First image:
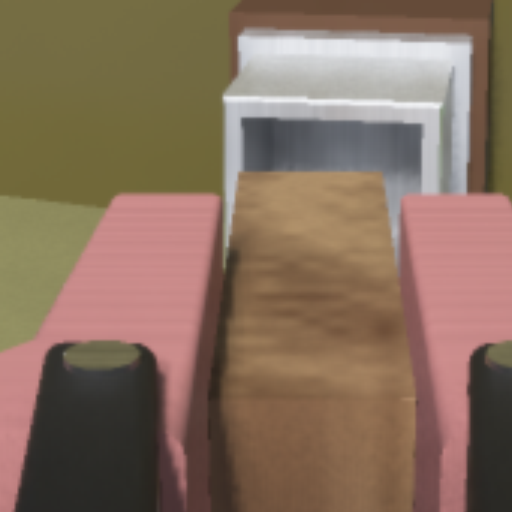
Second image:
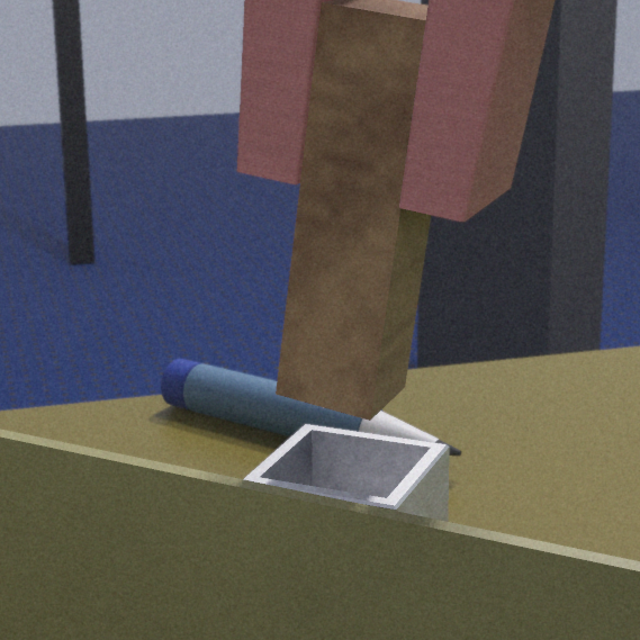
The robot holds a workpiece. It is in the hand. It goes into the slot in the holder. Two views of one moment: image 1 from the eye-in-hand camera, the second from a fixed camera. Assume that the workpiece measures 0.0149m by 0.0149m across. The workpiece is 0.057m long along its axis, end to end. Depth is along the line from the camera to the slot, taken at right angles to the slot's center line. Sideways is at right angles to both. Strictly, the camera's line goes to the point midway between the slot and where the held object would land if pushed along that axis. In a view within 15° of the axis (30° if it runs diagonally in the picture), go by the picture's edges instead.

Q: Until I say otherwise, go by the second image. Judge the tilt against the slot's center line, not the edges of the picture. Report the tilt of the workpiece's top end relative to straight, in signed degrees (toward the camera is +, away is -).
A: +3°
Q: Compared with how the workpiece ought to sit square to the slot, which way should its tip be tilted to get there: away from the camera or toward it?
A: Toward it
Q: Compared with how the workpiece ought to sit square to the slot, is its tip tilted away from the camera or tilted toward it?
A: Away from the camera
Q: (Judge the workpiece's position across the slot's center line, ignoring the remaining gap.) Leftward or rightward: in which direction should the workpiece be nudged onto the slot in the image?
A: Rightward
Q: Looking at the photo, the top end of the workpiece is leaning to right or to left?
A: right
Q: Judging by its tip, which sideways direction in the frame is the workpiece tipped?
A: Left
